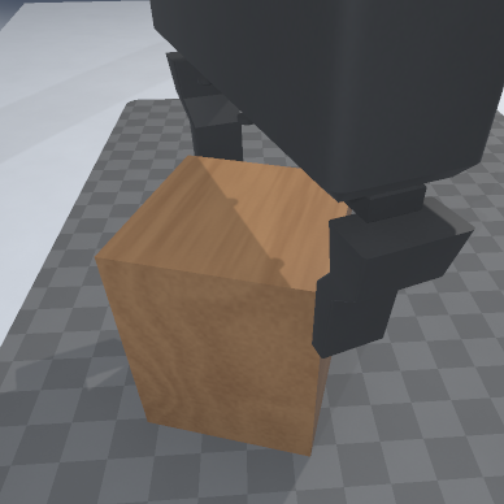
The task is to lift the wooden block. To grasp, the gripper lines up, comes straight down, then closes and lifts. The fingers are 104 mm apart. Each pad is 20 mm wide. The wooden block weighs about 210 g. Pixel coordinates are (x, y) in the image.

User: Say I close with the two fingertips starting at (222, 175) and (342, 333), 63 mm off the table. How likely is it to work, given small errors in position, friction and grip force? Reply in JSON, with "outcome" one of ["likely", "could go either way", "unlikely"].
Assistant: {"outcome": "could go either way"}
